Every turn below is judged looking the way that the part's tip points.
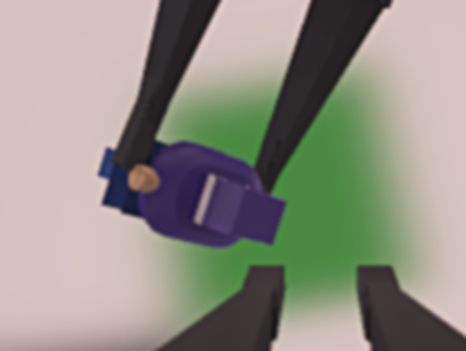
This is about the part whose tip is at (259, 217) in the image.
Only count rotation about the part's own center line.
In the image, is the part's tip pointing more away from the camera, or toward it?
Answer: toward
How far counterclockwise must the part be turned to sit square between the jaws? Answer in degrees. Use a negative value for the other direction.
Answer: 6
